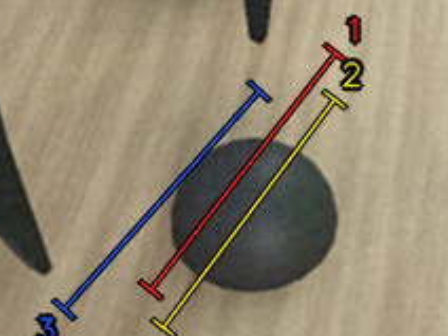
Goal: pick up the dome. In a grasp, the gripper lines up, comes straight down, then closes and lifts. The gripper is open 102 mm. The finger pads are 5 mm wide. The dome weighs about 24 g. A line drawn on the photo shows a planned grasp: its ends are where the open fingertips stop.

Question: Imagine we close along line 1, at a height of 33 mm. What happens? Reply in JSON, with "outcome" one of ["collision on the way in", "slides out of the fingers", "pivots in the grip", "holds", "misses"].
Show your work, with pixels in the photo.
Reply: Open fingertips: (150, 289) and (335, 53)
Way in: clear.
Between the pads: nothing. They close 6 mm short of it.
Answer: {"outcome": "misses"}
